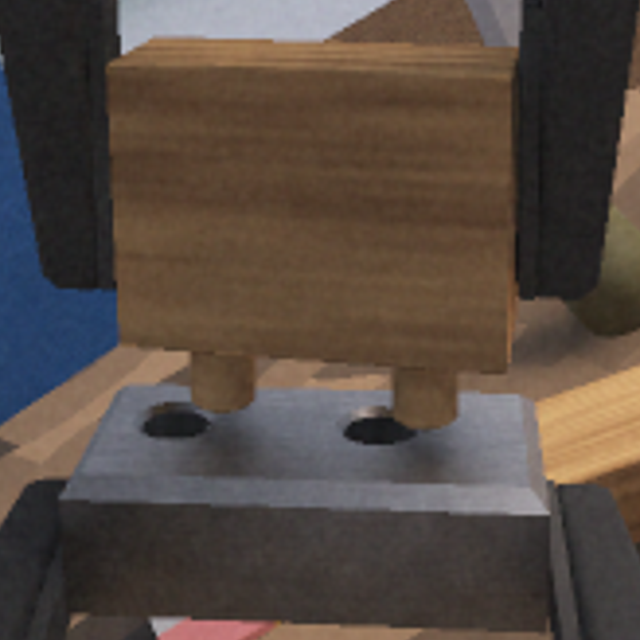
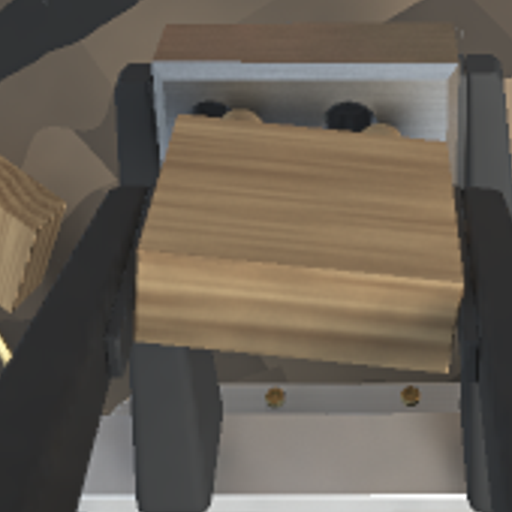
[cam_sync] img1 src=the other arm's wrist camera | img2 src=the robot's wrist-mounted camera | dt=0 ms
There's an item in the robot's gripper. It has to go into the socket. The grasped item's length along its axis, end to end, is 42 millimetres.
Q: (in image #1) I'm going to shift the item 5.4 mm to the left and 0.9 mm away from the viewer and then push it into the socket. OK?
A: No. Roll the item 7° anticlockwise, as seen from its back end. Then make that move, and guide it straight in.
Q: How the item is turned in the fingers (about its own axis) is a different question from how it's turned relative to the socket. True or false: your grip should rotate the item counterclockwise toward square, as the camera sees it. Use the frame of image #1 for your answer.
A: True
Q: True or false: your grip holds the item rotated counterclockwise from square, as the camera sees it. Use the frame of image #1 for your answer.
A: False
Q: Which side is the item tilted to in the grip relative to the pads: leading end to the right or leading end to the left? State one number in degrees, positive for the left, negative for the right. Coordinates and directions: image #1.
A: 0
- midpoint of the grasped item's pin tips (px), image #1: (322, 408)
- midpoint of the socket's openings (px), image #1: (276, 422)
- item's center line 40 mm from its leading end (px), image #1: (318, 73)
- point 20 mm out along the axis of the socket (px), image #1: (273, 260)
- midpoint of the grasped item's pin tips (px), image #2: (311, 133)
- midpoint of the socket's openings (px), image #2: (280, 125)
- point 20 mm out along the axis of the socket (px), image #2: (270, 199)
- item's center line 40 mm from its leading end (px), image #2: (296, 303)
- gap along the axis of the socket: 2.0 mm
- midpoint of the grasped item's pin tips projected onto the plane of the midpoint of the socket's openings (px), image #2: (311, 127)
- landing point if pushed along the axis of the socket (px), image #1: (323, 424)
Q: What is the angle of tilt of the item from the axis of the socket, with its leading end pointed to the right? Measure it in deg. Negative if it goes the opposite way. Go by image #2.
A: 0
